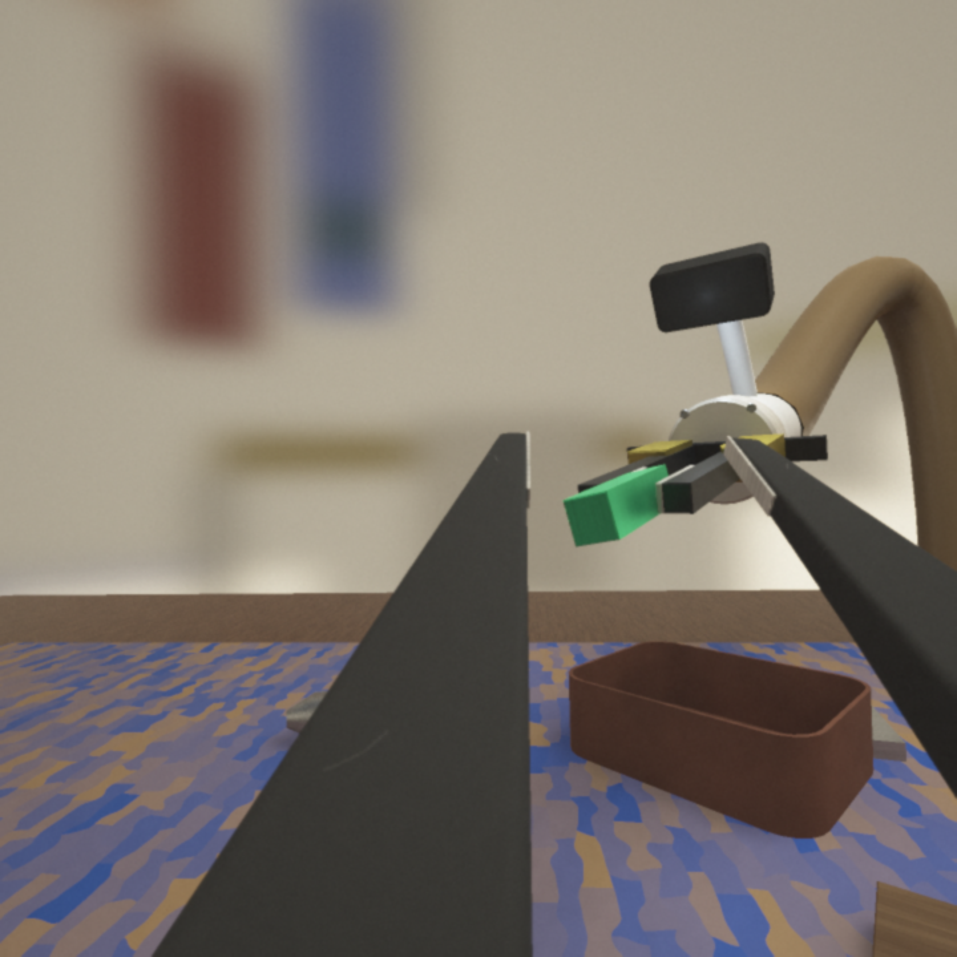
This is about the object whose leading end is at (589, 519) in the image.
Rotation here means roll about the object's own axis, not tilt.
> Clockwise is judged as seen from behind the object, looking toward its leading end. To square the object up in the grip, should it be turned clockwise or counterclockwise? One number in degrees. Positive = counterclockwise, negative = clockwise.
11

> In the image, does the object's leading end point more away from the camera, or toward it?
toward

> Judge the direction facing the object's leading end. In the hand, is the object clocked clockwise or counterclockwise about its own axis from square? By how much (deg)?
counterclockwise, 11°
